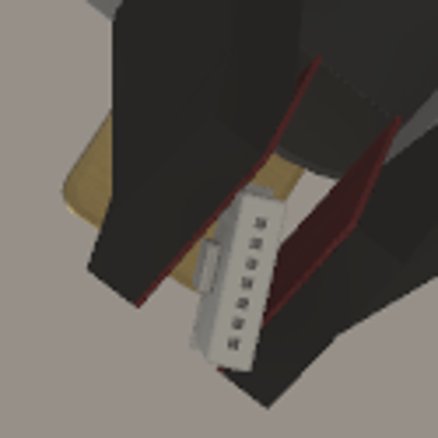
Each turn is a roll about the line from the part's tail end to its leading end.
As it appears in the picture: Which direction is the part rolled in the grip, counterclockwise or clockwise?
counterclockwise
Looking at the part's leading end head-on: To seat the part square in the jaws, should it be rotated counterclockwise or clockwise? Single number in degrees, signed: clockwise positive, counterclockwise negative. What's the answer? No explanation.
25.3
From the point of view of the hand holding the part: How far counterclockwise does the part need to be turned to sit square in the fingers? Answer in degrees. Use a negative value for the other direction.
25.3
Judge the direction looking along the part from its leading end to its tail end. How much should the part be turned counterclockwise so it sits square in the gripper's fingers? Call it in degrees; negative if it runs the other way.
-25.3
